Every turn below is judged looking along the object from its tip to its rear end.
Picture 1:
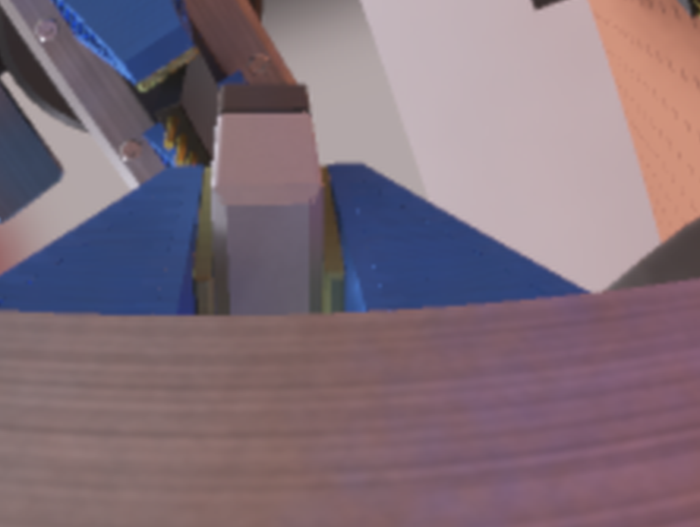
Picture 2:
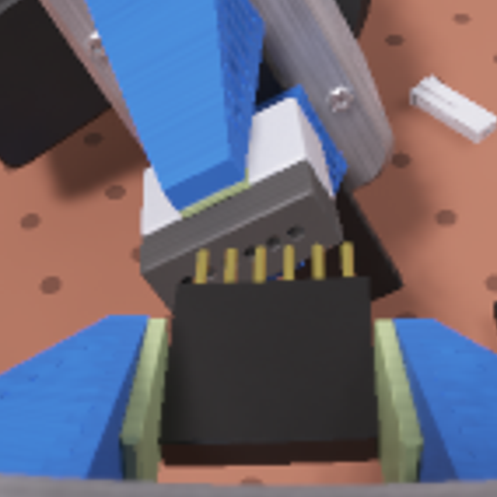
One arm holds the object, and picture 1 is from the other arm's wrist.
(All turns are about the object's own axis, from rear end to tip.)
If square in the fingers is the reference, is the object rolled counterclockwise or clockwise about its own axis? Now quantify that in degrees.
5° clockwise
